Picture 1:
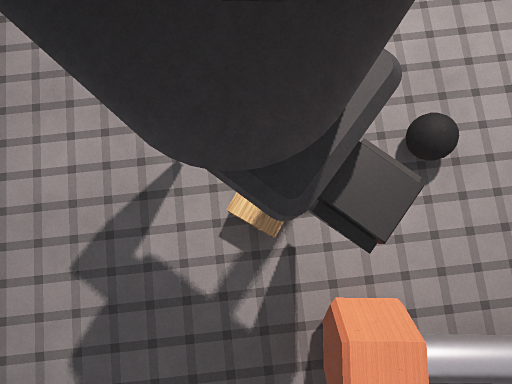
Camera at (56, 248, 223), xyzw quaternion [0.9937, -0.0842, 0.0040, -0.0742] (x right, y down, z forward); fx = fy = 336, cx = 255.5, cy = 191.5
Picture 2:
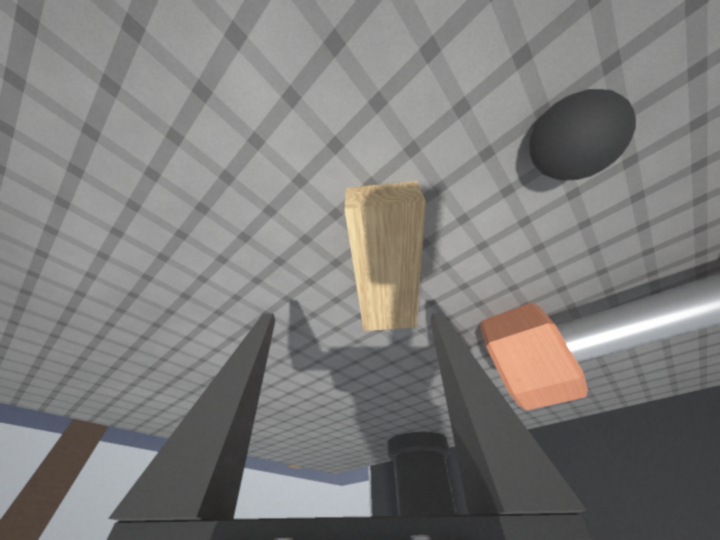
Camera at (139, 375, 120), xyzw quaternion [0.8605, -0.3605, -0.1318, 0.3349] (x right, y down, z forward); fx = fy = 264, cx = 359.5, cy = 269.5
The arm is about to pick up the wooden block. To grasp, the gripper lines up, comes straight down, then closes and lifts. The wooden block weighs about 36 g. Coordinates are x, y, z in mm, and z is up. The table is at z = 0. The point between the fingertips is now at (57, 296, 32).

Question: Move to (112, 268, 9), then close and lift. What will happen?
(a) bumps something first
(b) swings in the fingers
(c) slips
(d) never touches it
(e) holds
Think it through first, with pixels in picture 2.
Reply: Open fingertips: (383, 260) and (532, 261)
Their height above the table: 9 mm
Way in: a finger hits the wooden block at (377, 277).
Answer: a

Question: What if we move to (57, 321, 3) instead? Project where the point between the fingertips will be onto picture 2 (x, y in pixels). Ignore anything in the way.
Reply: (322, 257)

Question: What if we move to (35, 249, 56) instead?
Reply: (384, 400)
